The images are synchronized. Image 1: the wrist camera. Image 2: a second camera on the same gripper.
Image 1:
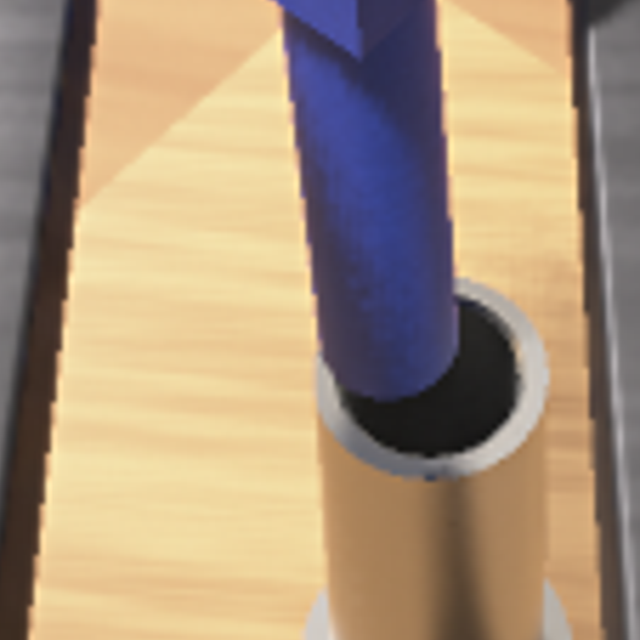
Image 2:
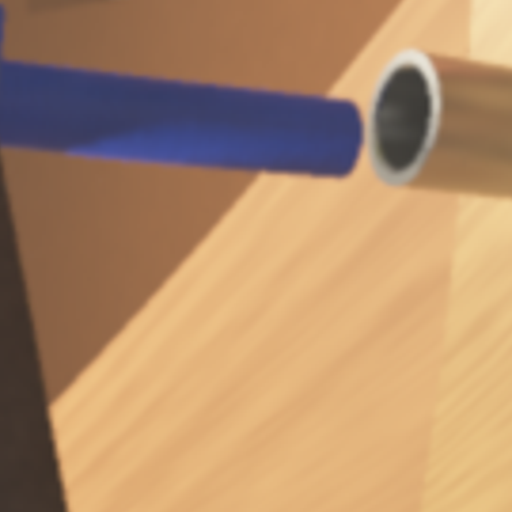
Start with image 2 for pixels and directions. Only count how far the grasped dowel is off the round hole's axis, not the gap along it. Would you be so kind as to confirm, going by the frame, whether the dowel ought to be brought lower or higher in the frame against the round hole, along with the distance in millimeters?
Higher, 3 mm
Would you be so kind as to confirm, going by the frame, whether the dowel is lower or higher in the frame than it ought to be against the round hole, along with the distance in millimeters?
Lower, 3 mm
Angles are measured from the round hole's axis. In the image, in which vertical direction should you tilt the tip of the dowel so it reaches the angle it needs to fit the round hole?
Down
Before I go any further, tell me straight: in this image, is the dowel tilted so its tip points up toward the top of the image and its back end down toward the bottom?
Yes
